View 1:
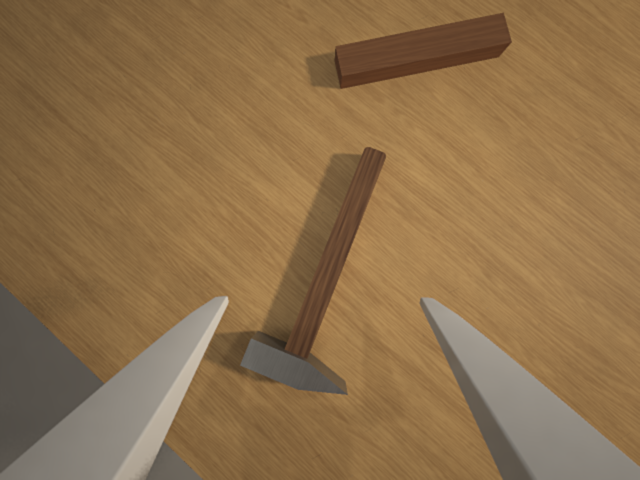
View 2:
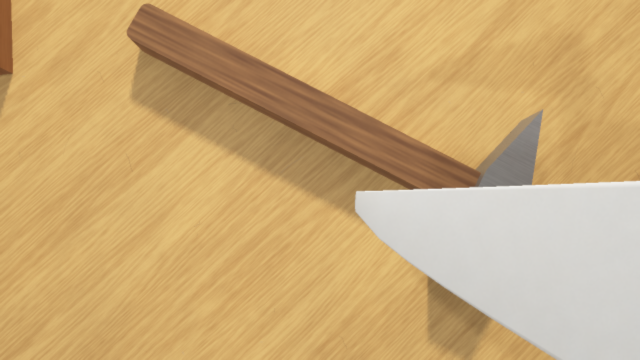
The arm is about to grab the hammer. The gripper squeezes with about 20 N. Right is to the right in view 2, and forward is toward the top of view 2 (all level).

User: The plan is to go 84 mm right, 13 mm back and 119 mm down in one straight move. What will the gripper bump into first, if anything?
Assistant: Nothing
